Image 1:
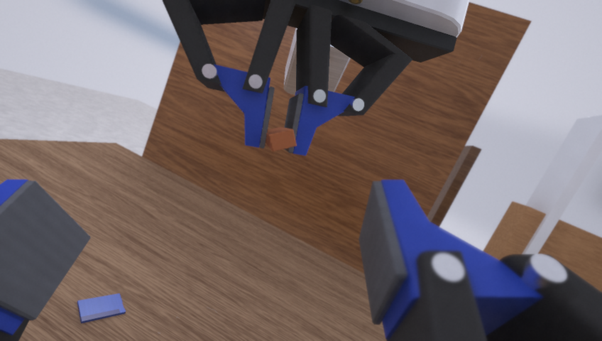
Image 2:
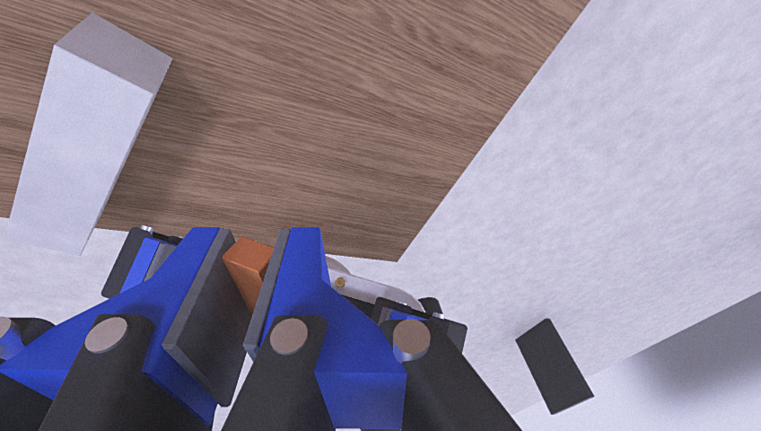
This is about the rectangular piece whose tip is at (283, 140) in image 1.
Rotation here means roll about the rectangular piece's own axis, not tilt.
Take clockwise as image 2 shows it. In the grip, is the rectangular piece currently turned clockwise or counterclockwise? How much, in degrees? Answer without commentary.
clockwise, 23°
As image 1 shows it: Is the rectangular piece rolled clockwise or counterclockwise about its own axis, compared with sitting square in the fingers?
counterclockwise
